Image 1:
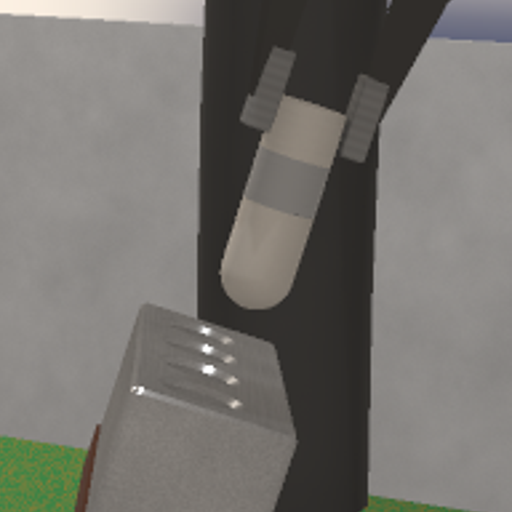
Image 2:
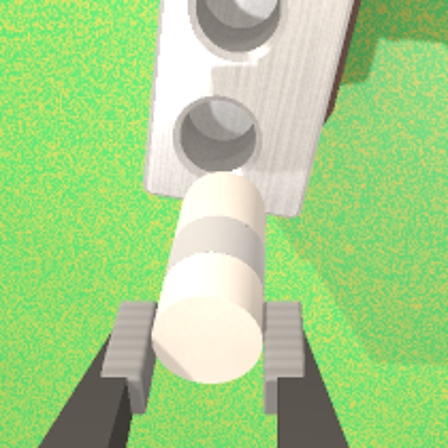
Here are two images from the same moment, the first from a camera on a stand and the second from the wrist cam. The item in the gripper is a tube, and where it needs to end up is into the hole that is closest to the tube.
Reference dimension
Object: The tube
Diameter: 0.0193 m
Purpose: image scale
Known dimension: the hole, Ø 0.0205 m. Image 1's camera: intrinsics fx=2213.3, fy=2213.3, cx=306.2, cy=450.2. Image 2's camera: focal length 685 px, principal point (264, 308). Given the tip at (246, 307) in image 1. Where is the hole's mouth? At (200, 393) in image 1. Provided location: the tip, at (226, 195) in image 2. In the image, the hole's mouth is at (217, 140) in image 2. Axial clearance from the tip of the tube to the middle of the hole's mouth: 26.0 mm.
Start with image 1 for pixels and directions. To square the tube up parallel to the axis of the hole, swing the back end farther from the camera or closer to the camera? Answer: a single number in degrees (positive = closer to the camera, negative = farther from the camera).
-0.1
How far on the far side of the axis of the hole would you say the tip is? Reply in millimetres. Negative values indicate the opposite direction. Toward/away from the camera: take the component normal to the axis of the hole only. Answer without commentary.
-2
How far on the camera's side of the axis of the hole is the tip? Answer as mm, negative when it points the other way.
2
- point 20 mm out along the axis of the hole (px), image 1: (224, 322)
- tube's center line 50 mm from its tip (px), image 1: (305, 124)
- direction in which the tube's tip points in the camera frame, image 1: [-0.31, 0.93, 0.19]
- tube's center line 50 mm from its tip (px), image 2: (209, 323)
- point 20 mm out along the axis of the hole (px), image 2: (212, 173)
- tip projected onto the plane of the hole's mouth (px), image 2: (231, 150)
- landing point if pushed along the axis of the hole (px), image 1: (215, 399)
